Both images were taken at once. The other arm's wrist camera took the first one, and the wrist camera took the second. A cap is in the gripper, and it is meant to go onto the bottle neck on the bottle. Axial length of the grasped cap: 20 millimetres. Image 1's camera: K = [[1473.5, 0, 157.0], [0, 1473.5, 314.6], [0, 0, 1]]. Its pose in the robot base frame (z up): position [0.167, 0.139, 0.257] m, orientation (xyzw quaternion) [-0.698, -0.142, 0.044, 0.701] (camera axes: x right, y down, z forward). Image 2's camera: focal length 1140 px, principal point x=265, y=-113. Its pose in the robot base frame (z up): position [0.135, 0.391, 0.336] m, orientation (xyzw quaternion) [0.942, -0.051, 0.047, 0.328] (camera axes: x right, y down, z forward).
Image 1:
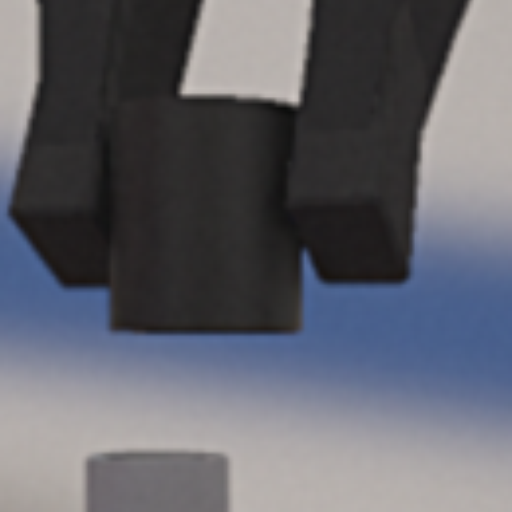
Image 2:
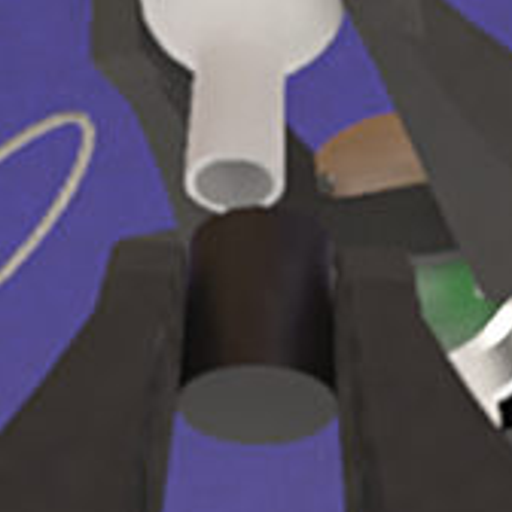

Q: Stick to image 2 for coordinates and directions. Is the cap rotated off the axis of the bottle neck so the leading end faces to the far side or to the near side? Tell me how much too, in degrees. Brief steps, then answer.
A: Leading end at x=260, y=246
20 mm back along its center line: x=257, y=405
If it were straight, that would be at x=256, y=405
The difference has a component of 0.0 px to the near side
At about 4.53 px/mm, that's 0.0 / 4.53 = 0.0 mm
Its back end leans asin(0.0 / 20) = 0° that way
Answer: 0°

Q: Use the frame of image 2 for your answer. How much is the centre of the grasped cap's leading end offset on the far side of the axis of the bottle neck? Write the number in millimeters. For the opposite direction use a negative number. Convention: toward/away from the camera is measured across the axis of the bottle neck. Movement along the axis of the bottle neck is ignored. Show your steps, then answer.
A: Image 2: leading end at x=260, y=246, bottle neck at x=234, y=184
Image 1: leading end at x=205, y=333, bottle neck at x=157, y=455
Let g be the gap along the axis, d the offset away from image 2's camera, and s the offset to the right in image 2
s ≈ 3.7 mm
In image 2 it looks 7.2 mm out along the axis: 0.8 g + 0.6 d - 0.01 s = 7.2
In image 1 it looks 11.0 mm out along the axis: 1.0 g - 0.07 d - 0.03 s = 11.0
Solving: g = 10.9 mm, d = -2.5 mm
Answer: -2.5
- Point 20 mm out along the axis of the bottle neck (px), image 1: x=157, y=233
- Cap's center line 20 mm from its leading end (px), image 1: x=206, y=114
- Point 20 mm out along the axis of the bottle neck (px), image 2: x=227, y=324
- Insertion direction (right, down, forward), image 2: [0.02, -0.63, 0.78]
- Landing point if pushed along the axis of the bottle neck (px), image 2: x=262, y=173
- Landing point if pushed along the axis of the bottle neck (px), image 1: x=206, y=454
